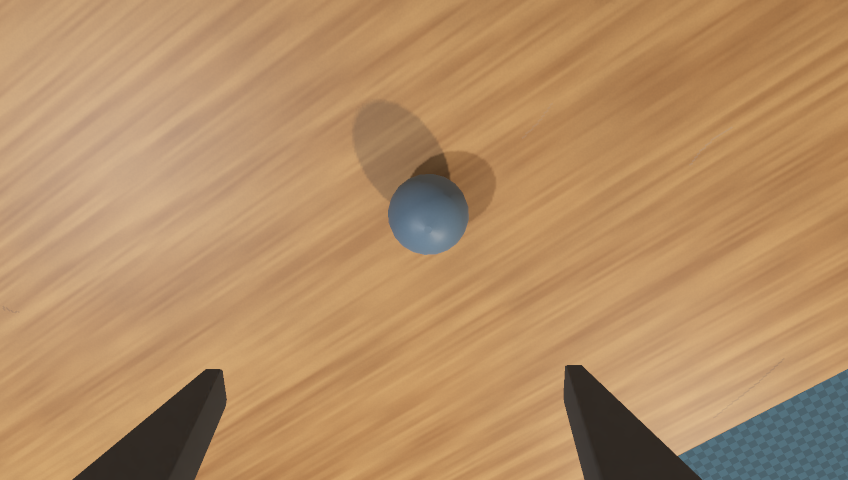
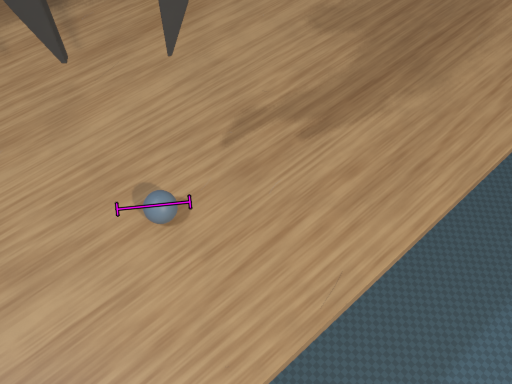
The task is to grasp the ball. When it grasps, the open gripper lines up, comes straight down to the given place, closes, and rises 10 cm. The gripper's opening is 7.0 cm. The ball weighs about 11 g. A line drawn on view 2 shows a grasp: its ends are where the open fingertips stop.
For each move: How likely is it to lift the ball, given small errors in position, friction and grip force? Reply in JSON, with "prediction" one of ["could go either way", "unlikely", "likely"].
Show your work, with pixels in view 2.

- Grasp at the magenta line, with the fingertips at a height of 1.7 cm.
Open fingertips: (117, 209) and (189, 201)
Way in: clear.
The fingers overlap it by 1.6 cm from their tips.
Width at the pads: 3.2 cm
Once gripped, the pads press on it about 5° from head-on.
Weight: about 11 g
Center of mass: (160, 206), 0.2 cm horizontally from the middle of where it's gripped
The pads can hold that.
Answer: {"prediction": "likely"}
